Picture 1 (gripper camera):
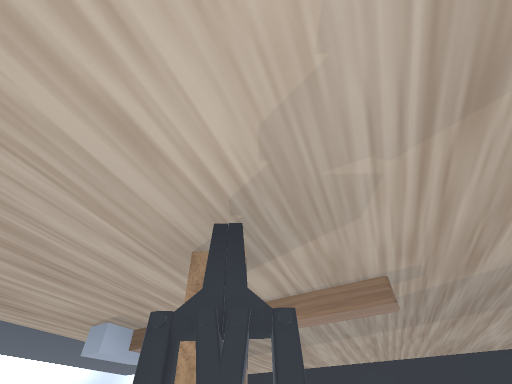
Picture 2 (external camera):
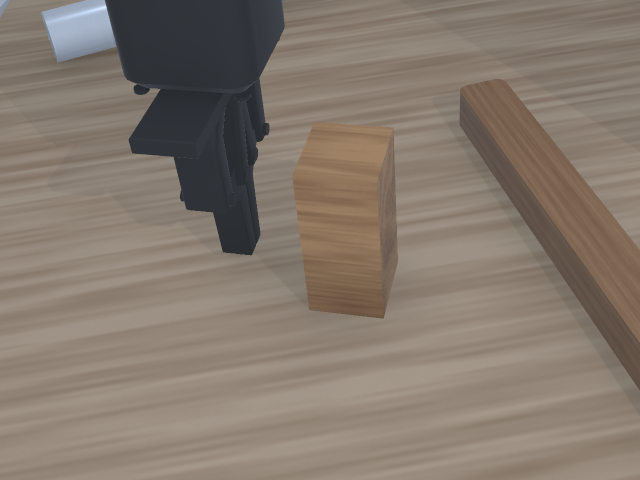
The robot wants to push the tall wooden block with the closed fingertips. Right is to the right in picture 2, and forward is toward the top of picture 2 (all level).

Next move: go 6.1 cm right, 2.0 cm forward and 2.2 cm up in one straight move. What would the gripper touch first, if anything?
The tall wooden block
